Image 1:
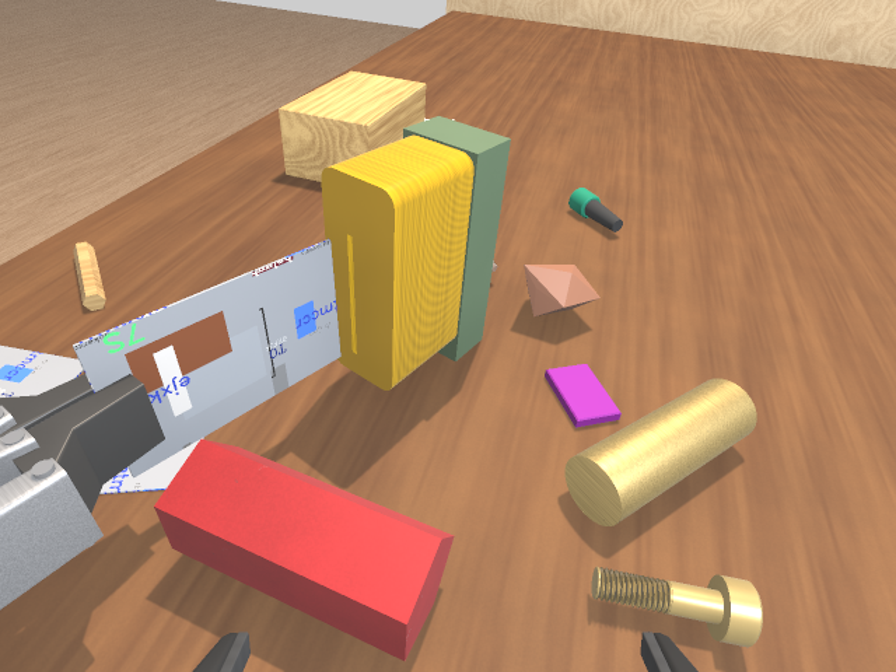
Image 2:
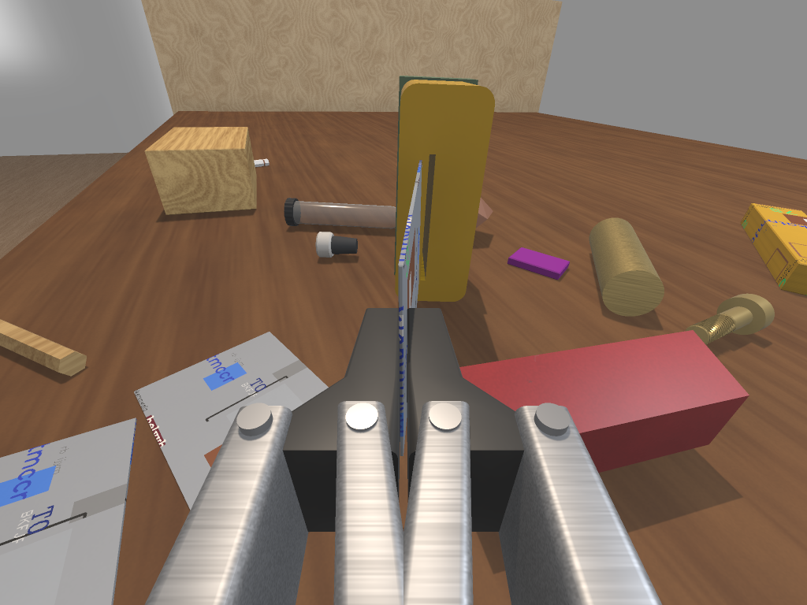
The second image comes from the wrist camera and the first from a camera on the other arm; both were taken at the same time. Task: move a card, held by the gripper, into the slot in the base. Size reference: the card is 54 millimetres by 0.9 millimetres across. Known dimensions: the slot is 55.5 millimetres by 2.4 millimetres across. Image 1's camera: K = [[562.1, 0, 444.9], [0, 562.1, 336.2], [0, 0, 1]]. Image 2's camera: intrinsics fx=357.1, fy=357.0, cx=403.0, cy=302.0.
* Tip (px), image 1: [335, 301]
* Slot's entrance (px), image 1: [352, 298]
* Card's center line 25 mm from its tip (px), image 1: [281, 329]
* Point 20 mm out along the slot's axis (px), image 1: [313, 322]
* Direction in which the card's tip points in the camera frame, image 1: [0.66, -0.43, 0.61]
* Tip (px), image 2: [419, 229]
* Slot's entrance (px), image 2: [427, 223]
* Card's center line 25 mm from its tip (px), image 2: [415, 255]
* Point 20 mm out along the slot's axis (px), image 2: [430, 243]
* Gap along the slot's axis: 5.4 mm
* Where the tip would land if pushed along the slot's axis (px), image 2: [418, 224]
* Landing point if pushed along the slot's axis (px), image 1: [345, 296]
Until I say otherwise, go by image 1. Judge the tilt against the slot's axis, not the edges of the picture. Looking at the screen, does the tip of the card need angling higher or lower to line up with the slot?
Higher
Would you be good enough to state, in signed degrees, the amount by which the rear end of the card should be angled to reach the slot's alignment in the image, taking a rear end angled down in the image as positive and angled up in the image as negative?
+3.4°
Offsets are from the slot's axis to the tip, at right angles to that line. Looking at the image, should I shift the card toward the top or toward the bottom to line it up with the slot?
Shift it toward the bottom of the image.
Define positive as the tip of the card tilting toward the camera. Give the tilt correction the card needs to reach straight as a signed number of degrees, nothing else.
-3.2
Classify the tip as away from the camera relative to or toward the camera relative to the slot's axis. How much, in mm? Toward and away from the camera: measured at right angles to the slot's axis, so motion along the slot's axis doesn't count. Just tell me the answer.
2.9 mm away
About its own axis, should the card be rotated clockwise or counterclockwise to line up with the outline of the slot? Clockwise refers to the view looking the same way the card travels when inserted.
Clockwise
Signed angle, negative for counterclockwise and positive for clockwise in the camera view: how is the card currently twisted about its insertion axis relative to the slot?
-2.1°
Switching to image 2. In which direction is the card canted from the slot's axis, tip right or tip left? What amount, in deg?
4.5 degrees right
